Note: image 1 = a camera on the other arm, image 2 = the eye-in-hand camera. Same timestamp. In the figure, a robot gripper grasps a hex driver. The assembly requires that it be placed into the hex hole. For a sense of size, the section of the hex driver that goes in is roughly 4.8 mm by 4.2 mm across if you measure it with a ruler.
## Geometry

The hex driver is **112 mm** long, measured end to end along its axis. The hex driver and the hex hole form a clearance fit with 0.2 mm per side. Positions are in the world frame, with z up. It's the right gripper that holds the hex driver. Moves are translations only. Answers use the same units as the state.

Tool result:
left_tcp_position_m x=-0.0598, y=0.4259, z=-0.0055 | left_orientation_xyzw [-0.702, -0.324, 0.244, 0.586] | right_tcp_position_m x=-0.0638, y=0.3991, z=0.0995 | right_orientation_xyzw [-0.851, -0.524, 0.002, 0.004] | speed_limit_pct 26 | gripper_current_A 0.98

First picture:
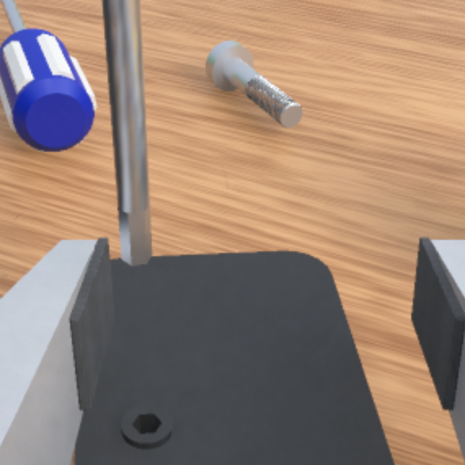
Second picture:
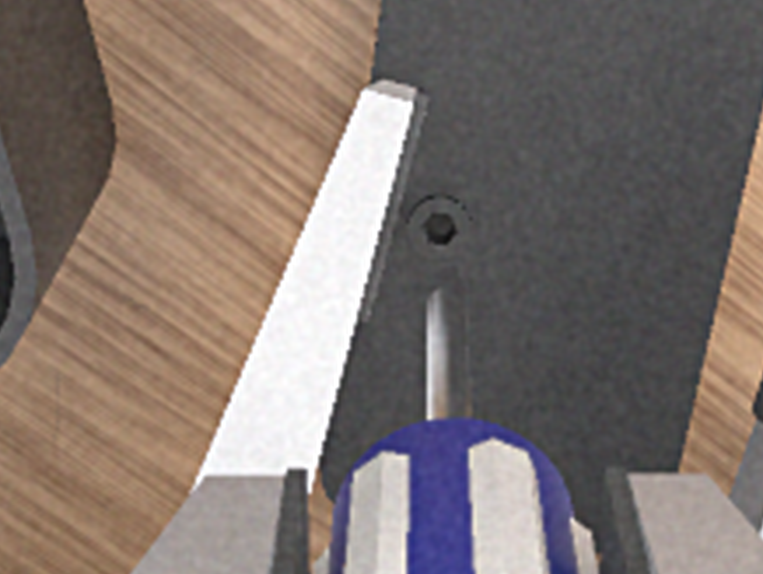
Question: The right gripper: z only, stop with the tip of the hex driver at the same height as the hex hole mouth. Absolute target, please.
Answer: x=-0.0638, y=0.3991, z=0.0652
